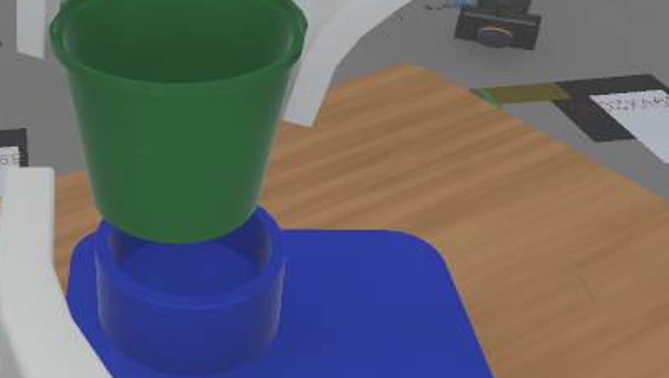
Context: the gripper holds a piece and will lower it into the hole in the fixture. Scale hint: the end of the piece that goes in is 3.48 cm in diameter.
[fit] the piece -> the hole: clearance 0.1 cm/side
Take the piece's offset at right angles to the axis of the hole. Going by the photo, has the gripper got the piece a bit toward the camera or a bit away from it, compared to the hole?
A bit toward the camera, 6.8 mm.
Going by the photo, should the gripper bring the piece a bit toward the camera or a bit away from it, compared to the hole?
A bit away from the camera, 6.8 mm.
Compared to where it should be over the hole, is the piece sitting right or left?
left
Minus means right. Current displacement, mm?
3.3 mm
